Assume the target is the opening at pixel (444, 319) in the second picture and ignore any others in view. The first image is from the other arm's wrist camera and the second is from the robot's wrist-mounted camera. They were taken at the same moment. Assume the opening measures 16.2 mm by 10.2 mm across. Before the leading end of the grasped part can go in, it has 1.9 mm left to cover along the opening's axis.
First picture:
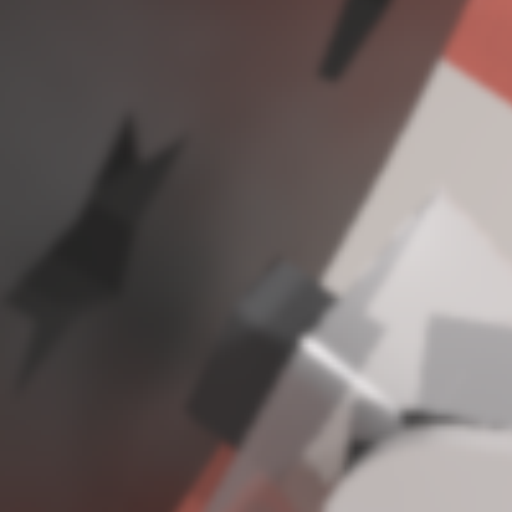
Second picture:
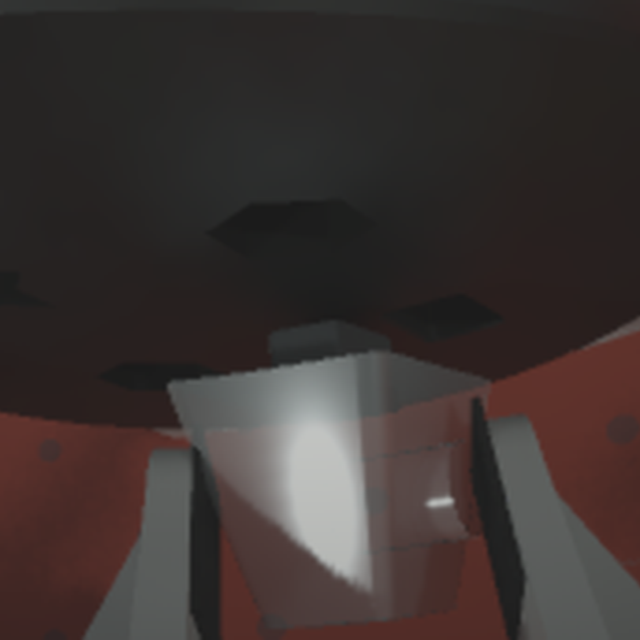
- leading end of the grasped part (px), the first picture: (230, 336)
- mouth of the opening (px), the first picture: (236, 338)
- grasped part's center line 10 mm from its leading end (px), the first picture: (330, 406)
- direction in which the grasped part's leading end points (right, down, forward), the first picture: [-0.75, -0.54, 0.38]
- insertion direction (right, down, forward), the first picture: [-0.78, -0.47, 0.40]
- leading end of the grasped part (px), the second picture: (331, 335)
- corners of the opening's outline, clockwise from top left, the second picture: (378, 315), (459, 294), (506, 321), (431, 342)
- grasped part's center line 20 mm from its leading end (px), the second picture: (347, 486)
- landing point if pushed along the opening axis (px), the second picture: (329, 321)
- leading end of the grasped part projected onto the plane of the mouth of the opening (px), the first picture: (211, 325)

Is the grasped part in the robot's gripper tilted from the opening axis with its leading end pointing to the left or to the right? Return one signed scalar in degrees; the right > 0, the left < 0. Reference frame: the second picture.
0

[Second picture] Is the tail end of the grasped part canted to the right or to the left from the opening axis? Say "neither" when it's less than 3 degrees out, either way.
neither

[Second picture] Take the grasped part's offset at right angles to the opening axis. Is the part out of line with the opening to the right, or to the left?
left

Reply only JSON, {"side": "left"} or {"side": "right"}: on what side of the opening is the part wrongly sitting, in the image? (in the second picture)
{"side": "left"}

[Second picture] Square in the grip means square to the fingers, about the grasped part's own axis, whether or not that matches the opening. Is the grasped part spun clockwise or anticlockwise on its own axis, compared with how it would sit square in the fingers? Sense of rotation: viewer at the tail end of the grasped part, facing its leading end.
anticlockwise

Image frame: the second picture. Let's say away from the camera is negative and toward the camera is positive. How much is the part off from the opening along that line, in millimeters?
+6 mm

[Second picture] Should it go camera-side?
No.

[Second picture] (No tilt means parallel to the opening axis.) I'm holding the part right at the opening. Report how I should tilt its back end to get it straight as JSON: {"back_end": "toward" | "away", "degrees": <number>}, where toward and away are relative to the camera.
{"back_end": "toward", "degrees": 5}
